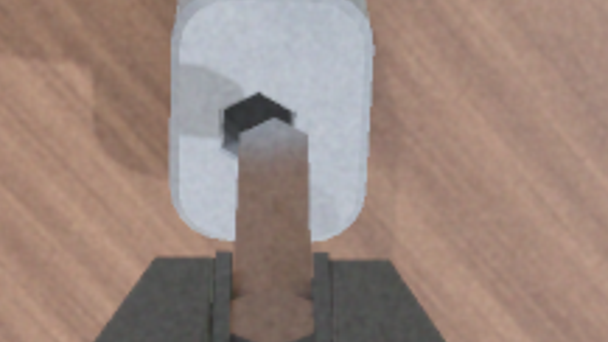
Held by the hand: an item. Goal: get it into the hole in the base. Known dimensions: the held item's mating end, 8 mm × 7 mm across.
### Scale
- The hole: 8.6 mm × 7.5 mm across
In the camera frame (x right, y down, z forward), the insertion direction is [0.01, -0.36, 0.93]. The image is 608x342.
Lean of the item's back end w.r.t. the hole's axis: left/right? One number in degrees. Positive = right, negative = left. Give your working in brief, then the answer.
Tip at (273, 148)
20 mm back along its center line: (272, 271)
If it were straight, that would be at (274, 232)
The difference has a component of 2.6 px left
At about 11.03 px/mm, that's 2.6 / 11.03 = 0.2 mm
Its back end leans asin(0.2 / 20) = 1° that way, so its tip points right
Answer: -1

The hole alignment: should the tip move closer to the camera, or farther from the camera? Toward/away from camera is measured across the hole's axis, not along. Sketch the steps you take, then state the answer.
Tip at (273, 148), hole at (257, 131)
Gap along the axis ≈ 7.2 mm
Pushed straight in, it lands at (273, 122)
Its miss has a component of 8.7 px closer to the camera
Scale that way ≈ 8.74 px/mm
Offset = 8.7 / 8.74 = 1.0 mm
Answer: Farther

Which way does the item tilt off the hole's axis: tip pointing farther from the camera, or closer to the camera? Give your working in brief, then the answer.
If it were straight, the item would be seen about 22° from end-on
It's seen about 34° from end-on
Its back end leans 34 - 22 = 12° farther from the camera, so its tip points closer to the camera
Answer: Closer

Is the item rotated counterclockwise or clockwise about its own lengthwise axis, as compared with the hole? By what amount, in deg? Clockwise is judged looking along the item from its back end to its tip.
Counterclockwise, 1°
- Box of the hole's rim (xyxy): [221, 95, 292, 166]
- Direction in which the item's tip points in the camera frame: [0.02, -0.54, 0.84]
